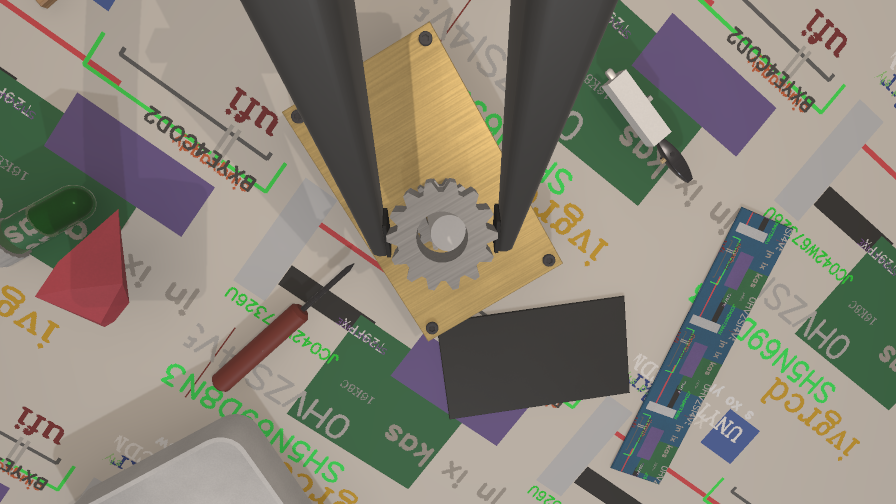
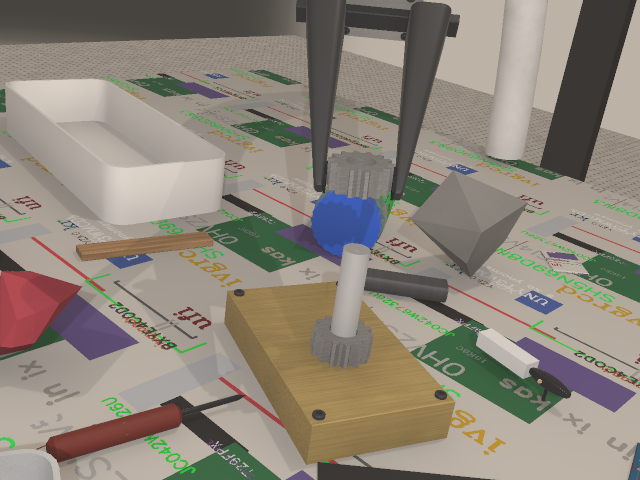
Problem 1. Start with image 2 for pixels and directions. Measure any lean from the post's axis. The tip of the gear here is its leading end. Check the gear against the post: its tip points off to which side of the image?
Right
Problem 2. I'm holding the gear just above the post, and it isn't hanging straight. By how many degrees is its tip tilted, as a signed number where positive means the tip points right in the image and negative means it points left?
2.7°
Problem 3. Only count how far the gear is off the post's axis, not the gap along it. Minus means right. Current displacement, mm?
4.2 mm
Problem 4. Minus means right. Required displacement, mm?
-4.2 mm
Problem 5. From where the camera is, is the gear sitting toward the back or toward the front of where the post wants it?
back
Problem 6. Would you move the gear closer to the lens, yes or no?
Yes
